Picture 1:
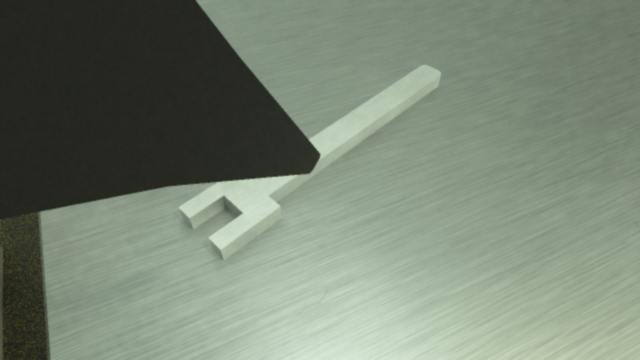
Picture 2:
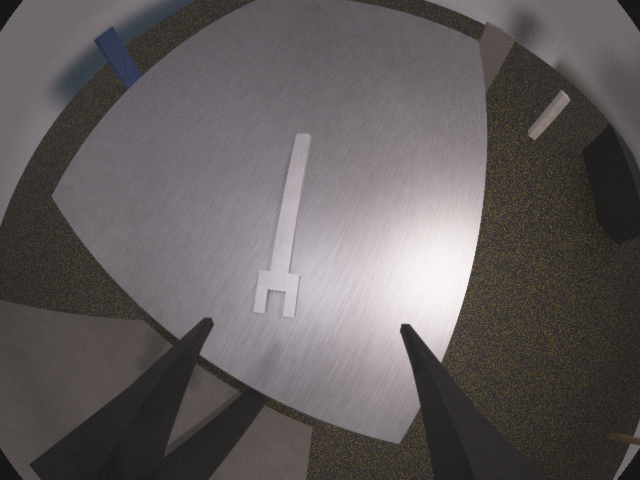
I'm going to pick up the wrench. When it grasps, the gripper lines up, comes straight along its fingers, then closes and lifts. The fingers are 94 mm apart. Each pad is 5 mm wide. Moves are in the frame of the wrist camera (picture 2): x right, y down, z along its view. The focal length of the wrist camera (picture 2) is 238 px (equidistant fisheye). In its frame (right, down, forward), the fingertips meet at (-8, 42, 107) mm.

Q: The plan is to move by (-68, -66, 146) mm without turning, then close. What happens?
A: A finger hits the wrench on the way in.

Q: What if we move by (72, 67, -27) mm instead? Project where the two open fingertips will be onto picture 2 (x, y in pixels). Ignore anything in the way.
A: (354, 458) and (506, 423)

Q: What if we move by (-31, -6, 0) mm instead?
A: (164, 303) and (337, 317)

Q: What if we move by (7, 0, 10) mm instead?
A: (231, 316) and (406, 319)

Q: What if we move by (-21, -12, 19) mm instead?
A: (194, 288) and (353, 295)
